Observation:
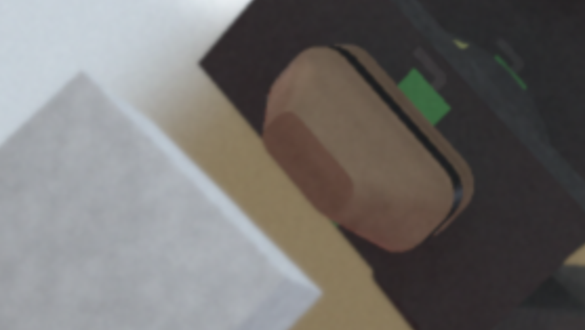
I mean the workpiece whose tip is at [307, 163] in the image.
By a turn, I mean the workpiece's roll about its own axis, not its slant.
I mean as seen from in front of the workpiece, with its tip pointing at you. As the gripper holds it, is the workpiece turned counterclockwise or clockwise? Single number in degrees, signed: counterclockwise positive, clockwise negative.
-24
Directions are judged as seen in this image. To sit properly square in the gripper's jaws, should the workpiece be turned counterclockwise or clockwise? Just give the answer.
Counterclockwise
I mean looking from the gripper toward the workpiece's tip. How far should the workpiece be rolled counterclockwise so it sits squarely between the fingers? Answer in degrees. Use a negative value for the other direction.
-24
